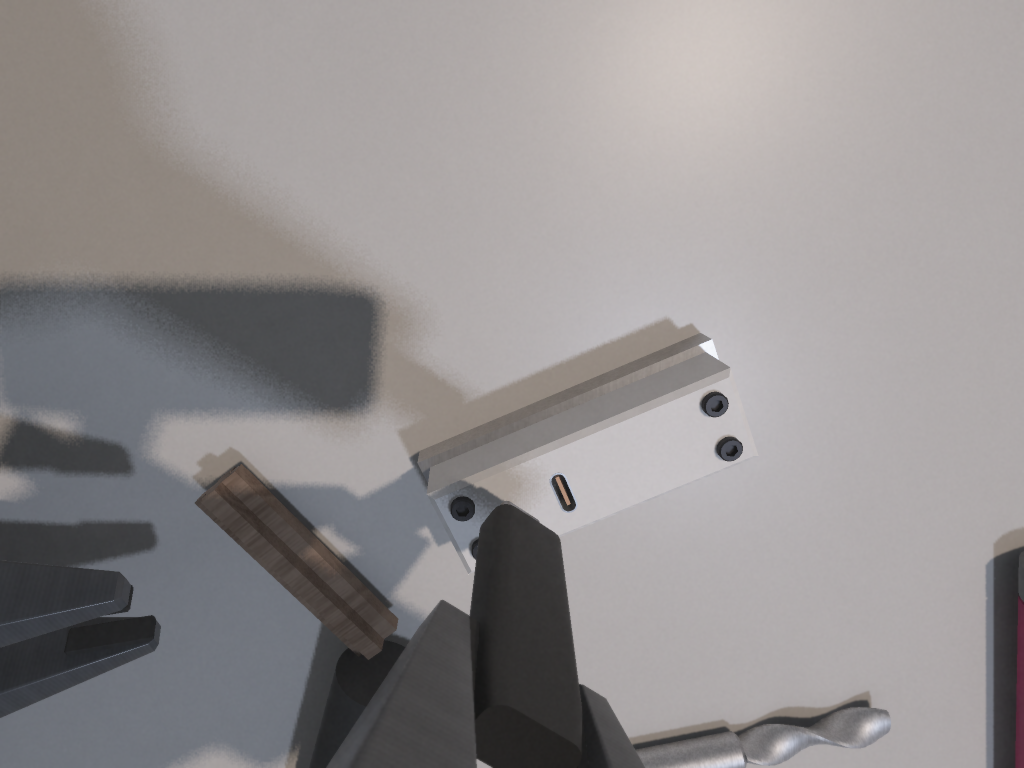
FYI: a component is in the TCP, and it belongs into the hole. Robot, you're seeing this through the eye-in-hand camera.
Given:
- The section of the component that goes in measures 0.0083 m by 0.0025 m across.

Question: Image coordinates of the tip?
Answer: (520, 515)

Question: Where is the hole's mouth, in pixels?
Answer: (563, 492)

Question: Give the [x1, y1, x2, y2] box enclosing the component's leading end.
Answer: [500, 500, 540, 529]

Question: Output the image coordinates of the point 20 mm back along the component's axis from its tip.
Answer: (520, 582)

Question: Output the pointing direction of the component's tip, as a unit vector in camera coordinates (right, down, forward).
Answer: [0.01, -0.28, 0.96]

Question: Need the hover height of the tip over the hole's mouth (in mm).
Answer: 12

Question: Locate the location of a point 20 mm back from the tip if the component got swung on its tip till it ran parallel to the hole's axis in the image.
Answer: (531, 583)

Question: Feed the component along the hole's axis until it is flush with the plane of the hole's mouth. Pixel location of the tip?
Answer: (515, 485)

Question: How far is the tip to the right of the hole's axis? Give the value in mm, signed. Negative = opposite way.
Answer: -9

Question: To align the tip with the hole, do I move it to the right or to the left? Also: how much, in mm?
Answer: 9 mm right

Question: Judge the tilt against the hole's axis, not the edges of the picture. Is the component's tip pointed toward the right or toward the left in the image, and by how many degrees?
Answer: Toward the right, 4.4°

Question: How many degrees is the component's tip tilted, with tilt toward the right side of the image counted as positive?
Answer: 4.4°

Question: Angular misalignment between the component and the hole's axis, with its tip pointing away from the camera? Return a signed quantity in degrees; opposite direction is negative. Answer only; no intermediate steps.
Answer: +1.5

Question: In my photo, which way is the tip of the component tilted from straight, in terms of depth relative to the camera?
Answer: Away from the camera

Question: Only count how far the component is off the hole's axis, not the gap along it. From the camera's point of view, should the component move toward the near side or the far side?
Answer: Toward the far side.

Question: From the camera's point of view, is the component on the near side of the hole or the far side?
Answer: The near side.

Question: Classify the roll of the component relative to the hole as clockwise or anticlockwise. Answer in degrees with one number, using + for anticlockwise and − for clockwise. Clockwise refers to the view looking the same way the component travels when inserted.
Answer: +31.6

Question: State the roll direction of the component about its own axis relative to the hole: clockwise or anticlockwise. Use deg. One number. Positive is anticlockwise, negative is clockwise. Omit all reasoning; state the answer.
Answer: +31.6

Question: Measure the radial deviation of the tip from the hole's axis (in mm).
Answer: 10
